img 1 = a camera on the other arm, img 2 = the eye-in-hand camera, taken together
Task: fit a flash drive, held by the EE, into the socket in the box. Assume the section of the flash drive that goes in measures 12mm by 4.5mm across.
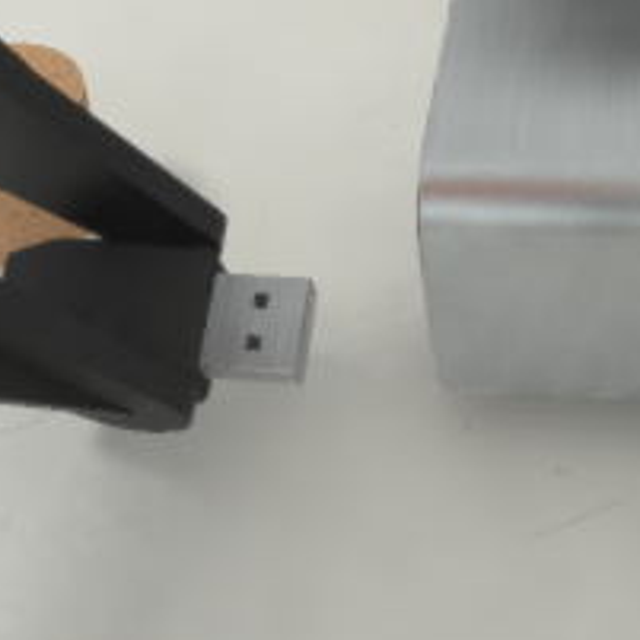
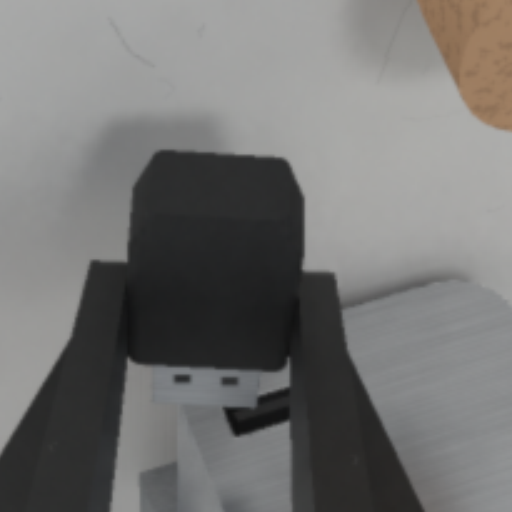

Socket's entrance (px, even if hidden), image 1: (442, 288)
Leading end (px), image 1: (308, 331)
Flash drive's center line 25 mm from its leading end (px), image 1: (106, 318)
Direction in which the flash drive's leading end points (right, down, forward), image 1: [0.99, 0.05, -0.12]
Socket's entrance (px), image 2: (274, 408)
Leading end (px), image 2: (205, 389)
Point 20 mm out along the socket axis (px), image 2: (282, 317)
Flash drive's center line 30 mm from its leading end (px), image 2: (216, 232)
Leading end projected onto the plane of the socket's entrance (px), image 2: (203, 453)
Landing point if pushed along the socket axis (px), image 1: (430, 335)

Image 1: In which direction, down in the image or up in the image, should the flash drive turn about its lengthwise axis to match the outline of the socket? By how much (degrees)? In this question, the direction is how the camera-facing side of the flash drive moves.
Up, 22°

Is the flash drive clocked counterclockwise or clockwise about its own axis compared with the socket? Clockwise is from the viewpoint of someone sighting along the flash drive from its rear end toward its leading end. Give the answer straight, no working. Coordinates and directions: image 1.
Clockwise

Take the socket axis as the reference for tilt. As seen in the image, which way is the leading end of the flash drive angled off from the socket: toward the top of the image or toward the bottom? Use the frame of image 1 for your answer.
bottom

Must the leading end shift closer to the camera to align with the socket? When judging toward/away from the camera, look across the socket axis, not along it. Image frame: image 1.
No

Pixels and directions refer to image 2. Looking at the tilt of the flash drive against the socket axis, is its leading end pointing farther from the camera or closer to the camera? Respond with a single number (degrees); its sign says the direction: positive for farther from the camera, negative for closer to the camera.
1

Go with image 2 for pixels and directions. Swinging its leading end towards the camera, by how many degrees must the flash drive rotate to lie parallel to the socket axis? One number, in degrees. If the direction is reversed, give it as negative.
1
